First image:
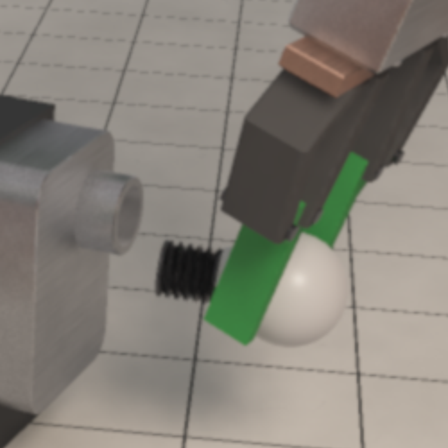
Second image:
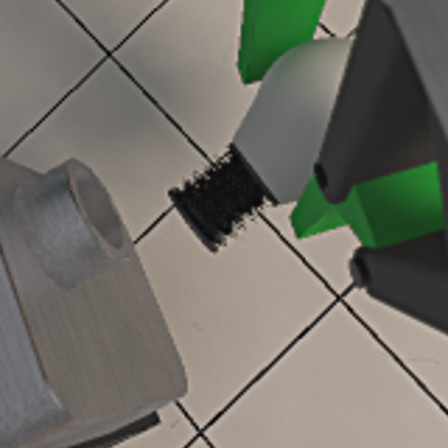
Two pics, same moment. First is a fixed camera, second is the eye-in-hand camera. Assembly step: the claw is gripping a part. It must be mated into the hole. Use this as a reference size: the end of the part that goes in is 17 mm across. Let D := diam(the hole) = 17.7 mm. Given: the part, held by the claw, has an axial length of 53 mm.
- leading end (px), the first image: (160, 267)
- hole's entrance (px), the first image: (129, 216)
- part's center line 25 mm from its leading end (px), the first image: (248, 282)
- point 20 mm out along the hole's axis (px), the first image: (194, 228)
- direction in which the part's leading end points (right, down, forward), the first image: [-0.97, -0.16, 0.17]
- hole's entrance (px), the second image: (99, 208)
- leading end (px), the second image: (190, 222)
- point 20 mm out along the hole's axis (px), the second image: (187, 162)
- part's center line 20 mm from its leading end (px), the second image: (267, 164)
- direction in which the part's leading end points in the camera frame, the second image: [-0.80, 0.61, -0.01]
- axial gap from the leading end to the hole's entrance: 14 mm
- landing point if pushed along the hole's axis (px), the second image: (133, 252)
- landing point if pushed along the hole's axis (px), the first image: (116, 258)
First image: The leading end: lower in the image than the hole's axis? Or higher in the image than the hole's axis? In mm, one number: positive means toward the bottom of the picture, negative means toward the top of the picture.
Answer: 13
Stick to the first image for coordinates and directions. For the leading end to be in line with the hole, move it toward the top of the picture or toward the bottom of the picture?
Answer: up
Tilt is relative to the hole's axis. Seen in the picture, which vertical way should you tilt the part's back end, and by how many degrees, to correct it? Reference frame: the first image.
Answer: Down, 2°
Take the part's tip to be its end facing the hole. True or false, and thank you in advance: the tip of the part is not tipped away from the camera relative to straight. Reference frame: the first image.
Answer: True
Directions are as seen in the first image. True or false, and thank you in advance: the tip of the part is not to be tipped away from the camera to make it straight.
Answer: False
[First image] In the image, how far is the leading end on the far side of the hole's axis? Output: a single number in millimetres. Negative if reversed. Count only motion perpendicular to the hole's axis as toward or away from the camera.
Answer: -4
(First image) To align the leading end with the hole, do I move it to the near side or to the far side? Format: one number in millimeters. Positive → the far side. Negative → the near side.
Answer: 4
